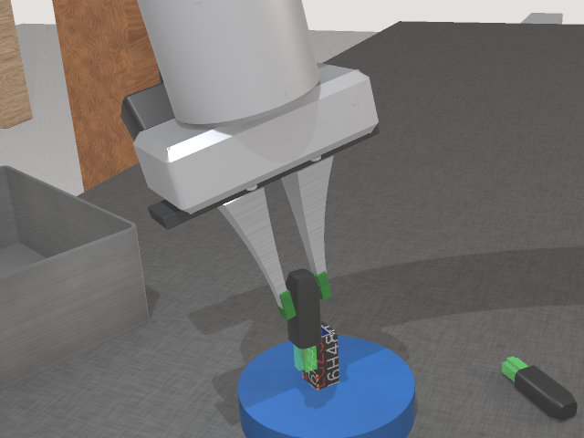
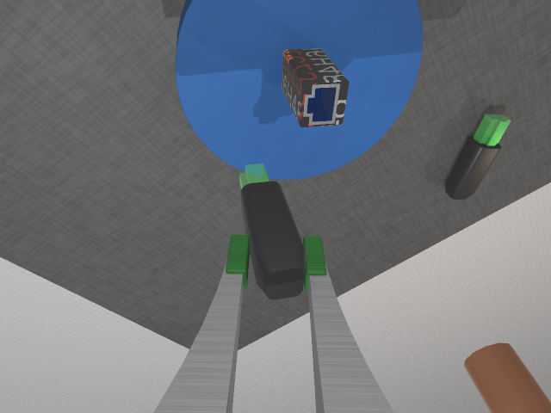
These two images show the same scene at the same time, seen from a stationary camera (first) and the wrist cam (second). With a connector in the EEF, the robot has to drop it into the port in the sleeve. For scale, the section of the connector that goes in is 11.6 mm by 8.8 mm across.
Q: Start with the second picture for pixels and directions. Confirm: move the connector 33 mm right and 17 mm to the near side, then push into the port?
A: Not yet. Tilt the connector's back end 2° left, pivoting on its tip. Then make that move, and push it straight in.
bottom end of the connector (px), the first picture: (306, 366)
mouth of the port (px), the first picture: (318, 330)
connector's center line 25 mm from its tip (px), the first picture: (303, 323)
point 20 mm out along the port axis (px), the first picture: (317, 299)
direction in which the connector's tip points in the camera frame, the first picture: [0.05, 0.94, 0.35]
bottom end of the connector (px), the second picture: (254, 177)
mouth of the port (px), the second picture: (323, 104)
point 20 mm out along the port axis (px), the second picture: (342, 133)
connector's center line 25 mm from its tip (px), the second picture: (266, 218)
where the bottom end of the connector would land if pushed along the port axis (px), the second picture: (254, 176)
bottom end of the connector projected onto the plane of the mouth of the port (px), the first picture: (306, 366)

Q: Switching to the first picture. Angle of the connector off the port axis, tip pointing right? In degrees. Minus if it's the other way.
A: 0
